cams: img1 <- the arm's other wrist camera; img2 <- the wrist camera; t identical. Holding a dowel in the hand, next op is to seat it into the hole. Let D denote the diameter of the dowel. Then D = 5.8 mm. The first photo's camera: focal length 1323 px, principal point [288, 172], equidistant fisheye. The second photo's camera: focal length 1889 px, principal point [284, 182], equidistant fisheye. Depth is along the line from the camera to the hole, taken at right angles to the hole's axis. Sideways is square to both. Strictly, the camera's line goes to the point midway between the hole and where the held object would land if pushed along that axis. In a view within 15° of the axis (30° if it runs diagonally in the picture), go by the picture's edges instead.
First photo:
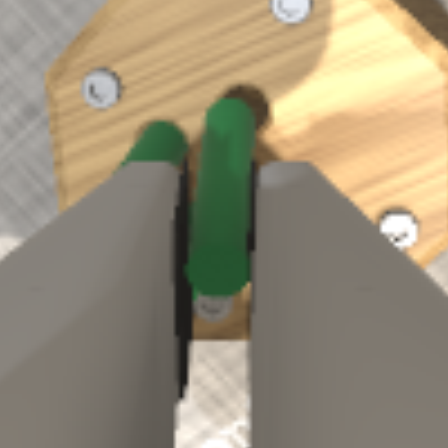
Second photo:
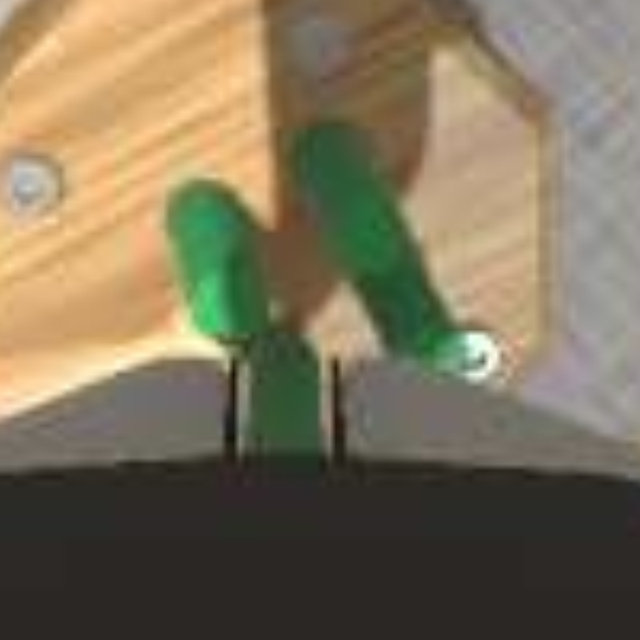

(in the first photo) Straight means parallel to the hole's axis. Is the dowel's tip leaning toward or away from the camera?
It's leaning toward the camera.

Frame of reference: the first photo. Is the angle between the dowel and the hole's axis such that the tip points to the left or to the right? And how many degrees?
Left, 9.2°

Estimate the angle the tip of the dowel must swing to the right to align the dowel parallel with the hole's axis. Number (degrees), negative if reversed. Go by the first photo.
+9.2

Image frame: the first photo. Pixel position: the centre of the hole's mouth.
[243, 111]

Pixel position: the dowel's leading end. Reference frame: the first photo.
[229, 121]

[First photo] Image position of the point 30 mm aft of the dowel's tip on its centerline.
[219, 248]

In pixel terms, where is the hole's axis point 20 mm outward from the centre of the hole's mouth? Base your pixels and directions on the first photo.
[215, 165]

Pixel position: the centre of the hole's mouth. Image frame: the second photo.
[267, 332]

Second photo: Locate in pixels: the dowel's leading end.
[284, 368]

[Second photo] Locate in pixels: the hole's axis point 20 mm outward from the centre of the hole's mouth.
[299, 438]

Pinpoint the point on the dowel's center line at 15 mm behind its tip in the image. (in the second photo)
[284, 431]

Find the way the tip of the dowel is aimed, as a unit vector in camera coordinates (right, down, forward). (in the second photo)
[0.00, -0.21, 0.98]

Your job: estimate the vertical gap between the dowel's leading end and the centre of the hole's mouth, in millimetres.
6.1 mm

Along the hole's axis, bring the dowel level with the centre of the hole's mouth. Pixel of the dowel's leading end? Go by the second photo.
[275, 339]

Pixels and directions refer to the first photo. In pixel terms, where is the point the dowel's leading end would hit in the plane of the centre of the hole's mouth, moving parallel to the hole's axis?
[237, 106]

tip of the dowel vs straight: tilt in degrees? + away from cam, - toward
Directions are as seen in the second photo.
+8.1°

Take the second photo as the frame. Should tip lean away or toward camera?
toward
